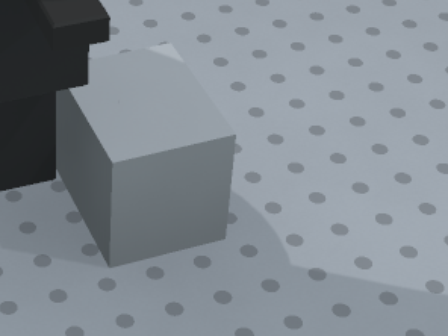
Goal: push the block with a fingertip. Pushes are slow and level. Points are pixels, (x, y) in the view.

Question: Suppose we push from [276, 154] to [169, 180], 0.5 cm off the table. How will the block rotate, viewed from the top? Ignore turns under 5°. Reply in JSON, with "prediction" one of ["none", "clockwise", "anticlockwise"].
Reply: {"prediction": "none"}
